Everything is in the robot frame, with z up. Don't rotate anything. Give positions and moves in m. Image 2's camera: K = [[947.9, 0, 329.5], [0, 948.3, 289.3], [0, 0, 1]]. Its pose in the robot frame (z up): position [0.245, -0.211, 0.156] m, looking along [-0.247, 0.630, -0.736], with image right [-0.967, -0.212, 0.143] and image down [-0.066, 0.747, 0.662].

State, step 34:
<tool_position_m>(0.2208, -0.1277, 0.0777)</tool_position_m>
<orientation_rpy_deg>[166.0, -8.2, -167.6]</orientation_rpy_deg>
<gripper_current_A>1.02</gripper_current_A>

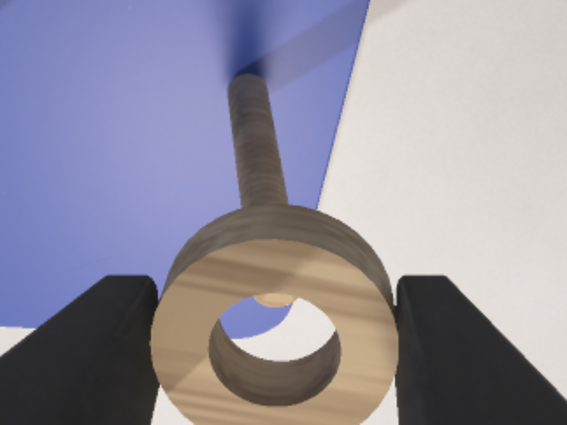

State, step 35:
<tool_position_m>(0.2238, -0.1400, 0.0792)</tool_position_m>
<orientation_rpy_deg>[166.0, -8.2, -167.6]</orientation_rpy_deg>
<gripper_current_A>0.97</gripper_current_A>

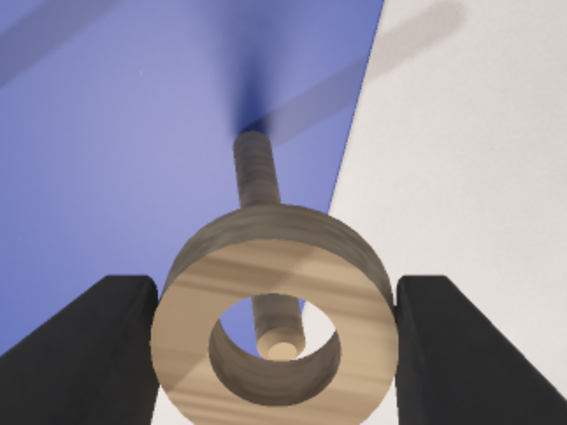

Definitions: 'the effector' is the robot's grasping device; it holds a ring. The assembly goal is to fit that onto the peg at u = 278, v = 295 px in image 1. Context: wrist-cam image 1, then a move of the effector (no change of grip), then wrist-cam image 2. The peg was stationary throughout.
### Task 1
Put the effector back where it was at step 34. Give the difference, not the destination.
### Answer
(-0.0030, 0.0123, -0.0015)
